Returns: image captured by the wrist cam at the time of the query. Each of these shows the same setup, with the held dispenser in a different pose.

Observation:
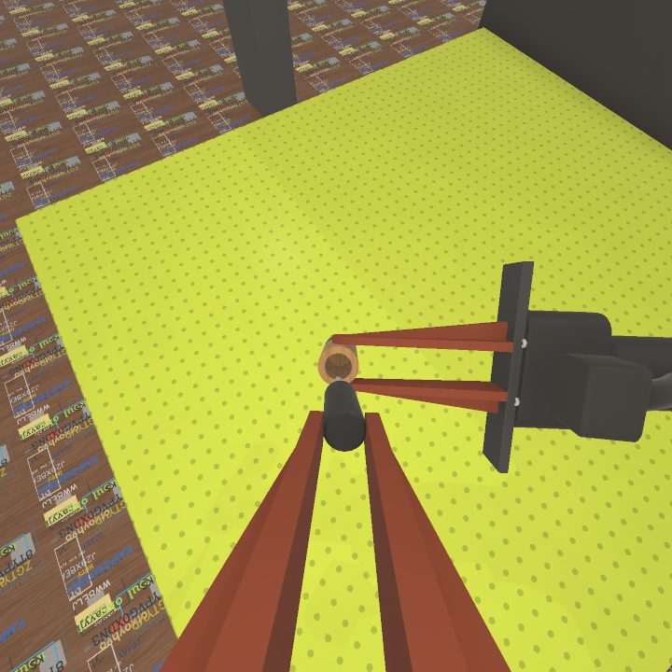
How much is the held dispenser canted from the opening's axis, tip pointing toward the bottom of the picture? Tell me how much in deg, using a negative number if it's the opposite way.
2.8
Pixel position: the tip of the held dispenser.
(337, 378)
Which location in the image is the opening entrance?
(338, 366)

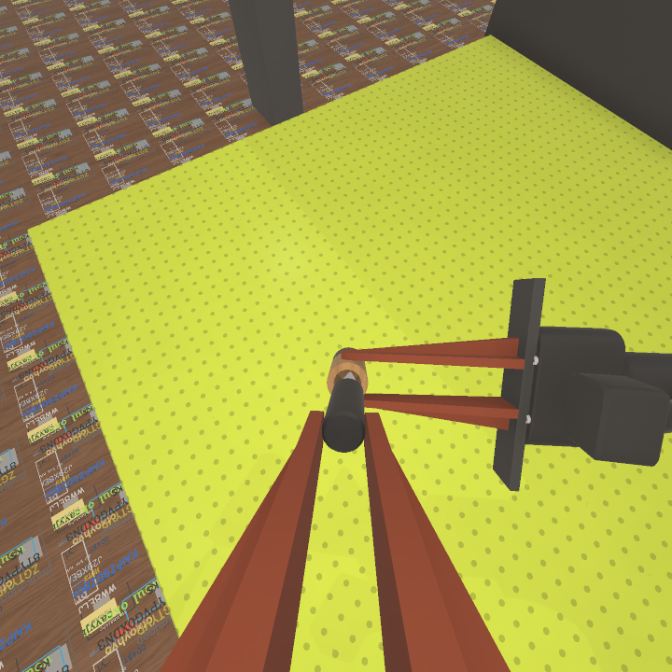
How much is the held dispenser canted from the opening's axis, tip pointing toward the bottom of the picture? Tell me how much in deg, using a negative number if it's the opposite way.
0.0
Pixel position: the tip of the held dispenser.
(350, 374)
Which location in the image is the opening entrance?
(347, 383)

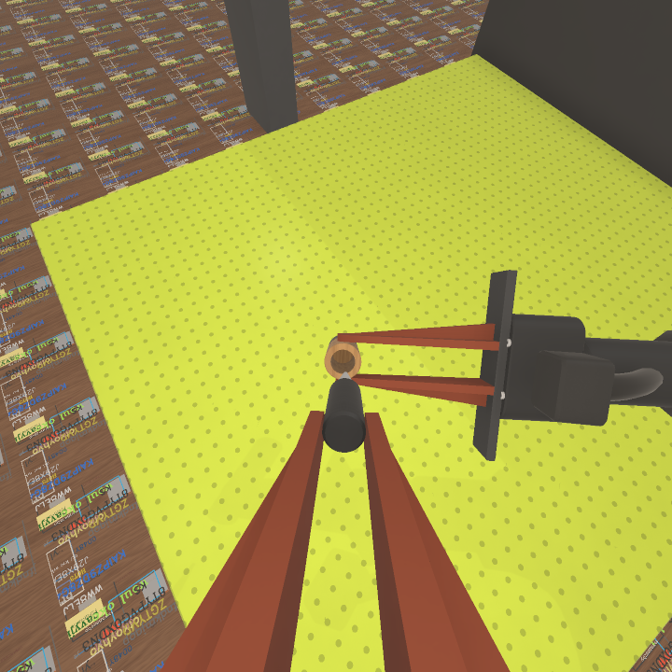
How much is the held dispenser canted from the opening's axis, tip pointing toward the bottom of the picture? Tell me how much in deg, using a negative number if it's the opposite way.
-1.1
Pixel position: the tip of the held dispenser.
(345, 373)
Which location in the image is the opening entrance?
(342, 361)

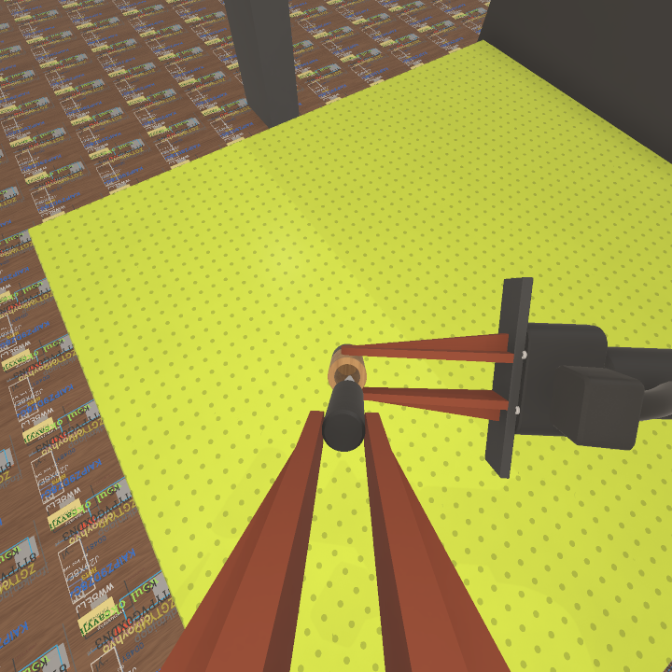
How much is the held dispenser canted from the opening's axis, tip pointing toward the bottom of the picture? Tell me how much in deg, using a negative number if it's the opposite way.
1.9
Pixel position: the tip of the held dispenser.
(349, 377)
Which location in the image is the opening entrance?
(347, 376)

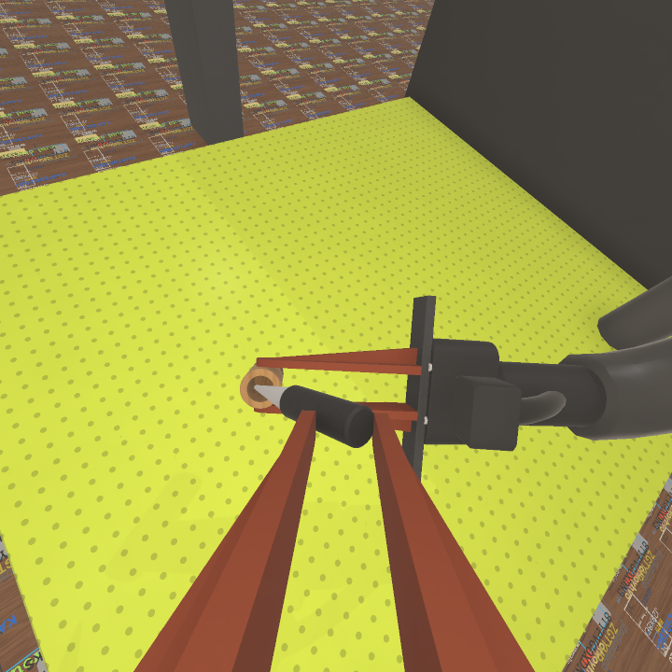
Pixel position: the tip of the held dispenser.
(256, 387)
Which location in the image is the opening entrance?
(260, 388)

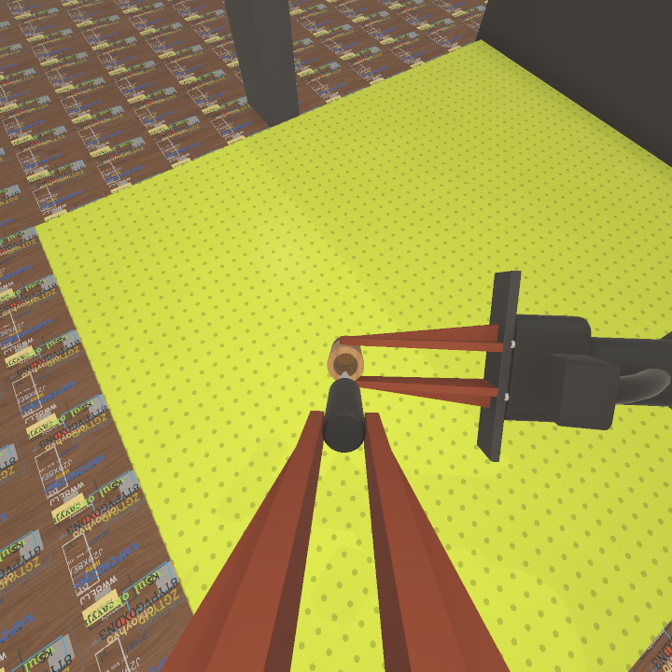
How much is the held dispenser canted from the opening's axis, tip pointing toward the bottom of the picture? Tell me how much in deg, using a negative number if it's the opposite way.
0.1
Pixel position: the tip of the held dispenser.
(345, 373)
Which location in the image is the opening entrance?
(345, 365)

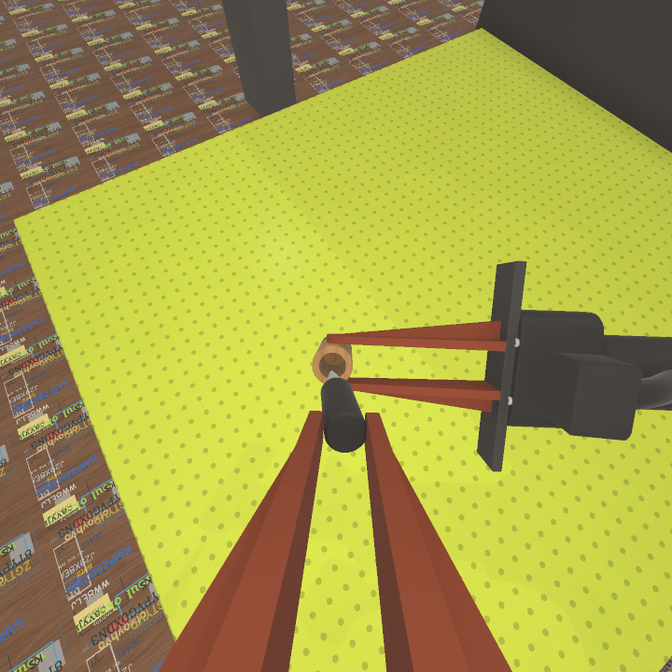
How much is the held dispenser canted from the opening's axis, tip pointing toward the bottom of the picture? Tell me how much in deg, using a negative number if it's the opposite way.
-0.3
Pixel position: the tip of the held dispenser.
(331, 372)
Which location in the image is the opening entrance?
(332, 365)

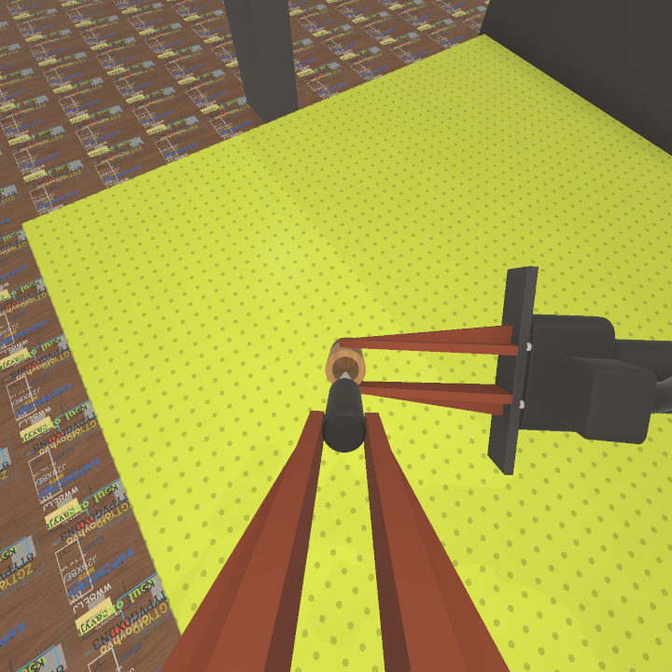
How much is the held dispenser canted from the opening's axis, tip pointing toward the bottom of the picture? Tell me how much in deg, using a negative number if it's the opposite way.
0.0
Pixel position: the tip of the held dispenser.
(345, 373)
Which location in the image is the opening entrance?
(345, 369)
